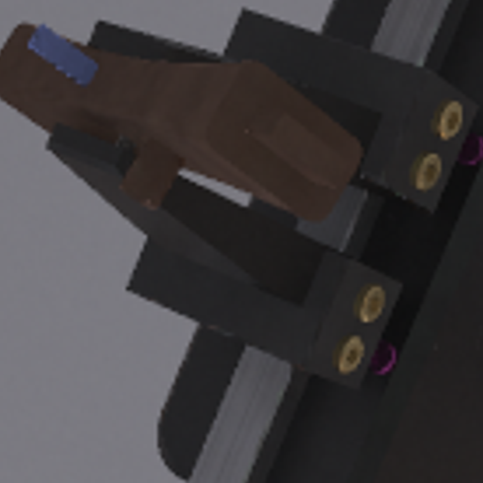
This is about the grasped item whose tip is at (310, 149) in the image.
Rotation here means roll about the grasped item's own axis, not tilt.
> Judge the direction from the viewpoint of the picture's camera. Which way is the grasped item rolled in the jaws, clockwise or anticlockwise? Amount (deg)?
clockwise, 10°

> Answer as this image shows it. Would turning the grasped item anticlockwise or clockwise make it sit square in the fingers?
anticlockwise

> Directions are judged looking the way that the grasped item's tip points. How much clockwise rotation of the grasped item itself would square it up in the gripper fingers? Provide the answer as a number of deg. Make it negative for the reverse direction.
10
